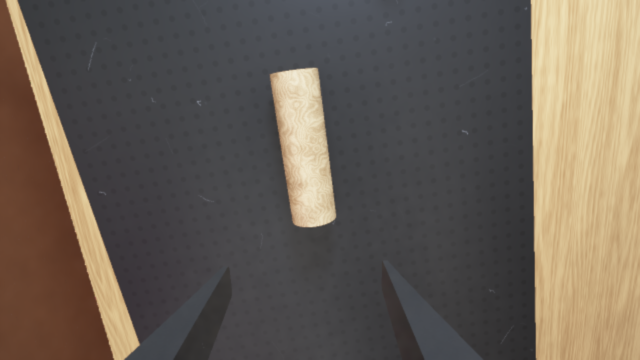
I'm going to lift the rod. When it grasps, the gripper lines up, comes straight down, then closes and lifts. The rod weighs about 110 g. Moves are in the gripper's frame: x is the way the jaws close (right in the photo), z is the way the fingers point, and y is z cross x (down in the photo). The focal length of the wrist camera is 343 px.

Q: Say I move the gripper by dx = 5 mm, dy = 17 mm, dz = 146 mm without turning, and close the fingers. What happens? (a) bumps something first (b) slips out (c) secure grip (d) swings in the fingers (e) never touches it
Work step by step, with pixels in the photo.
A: Open fingertips: (276, 213) and (359, 210)
Their height above the table: 22 mm
Way in: clear.
The fingers overlap it by 20 mm from their tips.
Width at the pads: 41 mm
Once gripped, the pads press on it about 5° from head-on.
Weight: about 110 g
Center of mass: (304, 148), 63 mm horizontally from the middle of where it's gripped
The pads can hold that.
Answer: c

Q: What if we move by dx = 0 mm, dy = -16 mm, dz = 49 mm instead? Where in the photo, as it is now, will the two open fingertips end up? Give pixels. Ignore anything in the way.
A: (246, 218) and (368, 213)
